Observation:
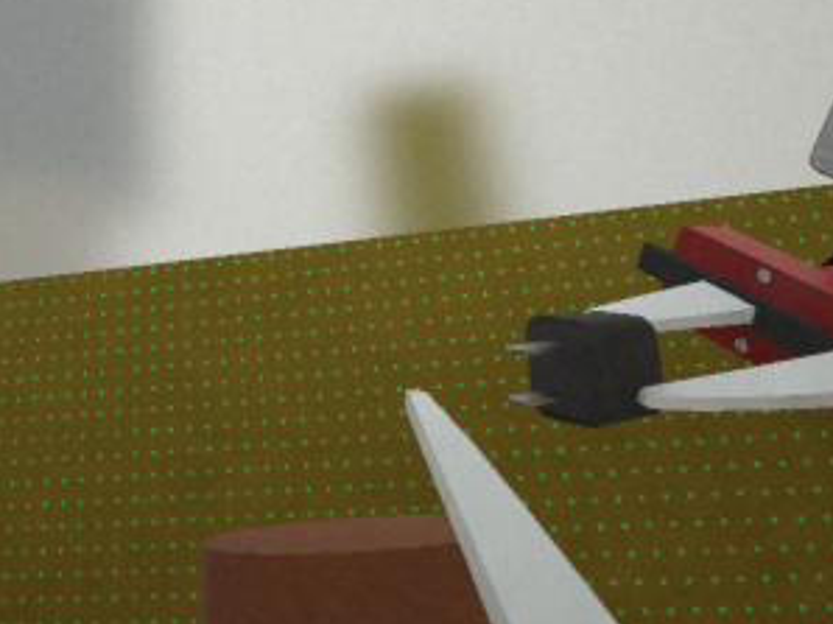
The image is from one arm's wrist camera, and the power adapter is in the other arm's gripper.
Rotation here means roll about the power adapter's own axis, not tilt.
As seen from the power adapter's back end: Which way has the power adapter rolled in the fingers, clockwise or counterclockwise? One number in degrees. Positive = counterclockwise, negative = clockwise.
-24.6
